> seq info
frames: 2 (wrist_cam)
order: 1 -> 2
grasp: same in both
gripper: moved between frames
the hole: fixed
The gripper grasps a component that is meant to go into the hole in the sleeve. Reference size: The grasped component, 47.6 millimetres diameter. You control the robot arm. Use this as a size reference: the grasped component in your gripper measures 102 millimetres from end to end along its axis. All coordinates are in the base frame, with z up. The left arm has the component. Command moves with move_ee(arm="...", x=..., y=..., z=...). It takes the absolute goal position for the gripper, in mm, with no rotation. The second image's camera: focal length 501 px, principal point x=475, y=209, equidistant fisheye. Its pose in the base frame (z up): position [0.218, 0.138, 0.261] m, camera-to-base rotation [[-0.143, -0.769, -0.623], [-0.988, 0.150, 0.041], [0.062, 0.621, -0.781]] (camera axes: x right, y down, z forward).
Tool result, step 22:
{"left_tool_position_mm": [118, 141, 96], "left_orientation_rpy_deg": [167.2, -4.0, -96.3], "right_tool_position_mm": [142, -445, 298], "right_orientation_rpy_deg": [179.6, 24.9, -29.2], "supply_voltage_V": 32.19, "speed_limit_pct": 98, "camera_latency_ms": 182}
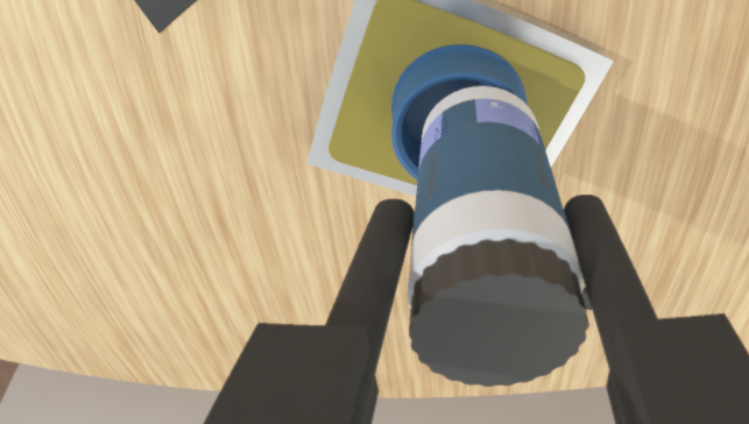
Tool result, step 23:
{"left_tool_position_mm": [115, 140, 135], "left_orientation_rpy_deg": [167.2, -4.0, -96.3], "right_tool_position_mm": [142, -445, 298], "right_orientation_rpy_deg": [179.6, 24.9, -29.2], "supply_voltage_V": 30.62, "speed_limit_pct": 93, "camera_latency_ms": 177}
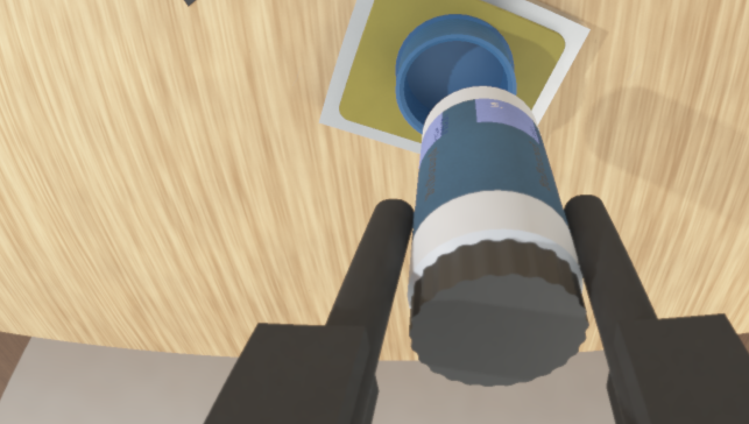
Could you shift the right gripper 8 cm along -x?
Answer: move_ee(arm="right", x=62, y=-445, z=298)
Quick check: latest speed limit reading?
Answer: 93%
